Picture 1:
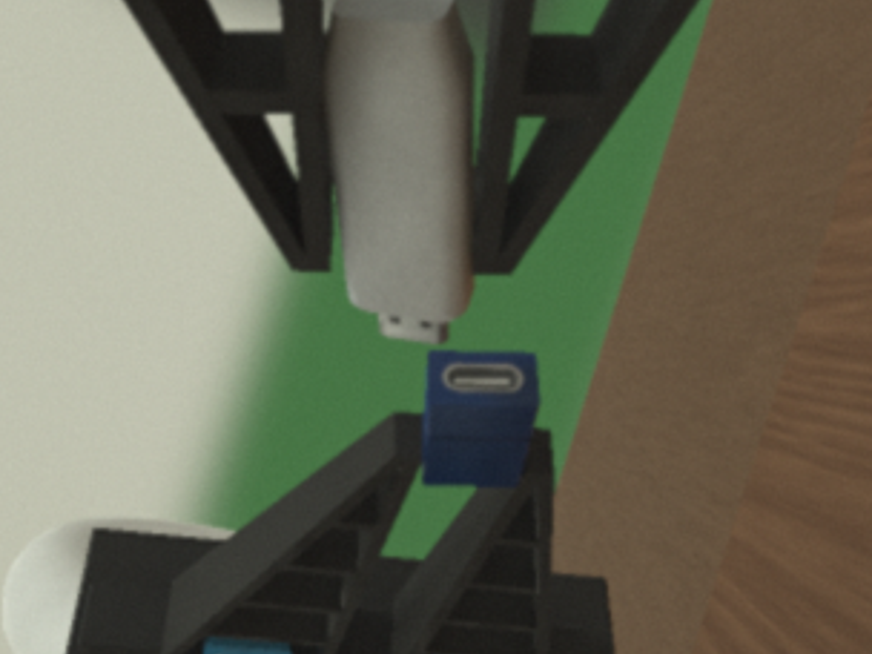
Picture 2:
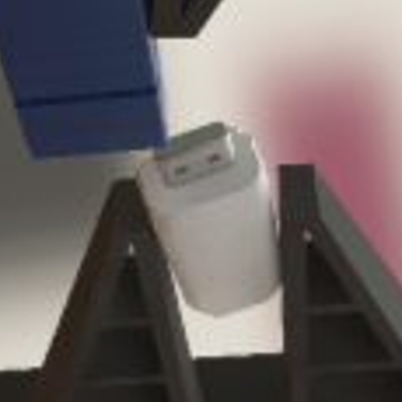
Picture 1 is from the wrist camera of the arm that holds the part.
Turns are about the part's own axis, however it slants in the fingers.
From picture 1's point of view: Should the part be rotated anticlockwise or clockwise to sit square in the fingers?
Anticlockwise
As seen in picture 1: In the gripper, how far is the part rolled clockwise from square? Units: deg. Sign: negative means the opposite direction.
14
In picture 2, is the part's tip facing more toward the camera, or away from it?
Toward
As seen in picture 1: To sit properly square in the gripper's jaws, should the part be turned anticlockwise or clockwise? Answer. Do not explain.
Anticlockwise
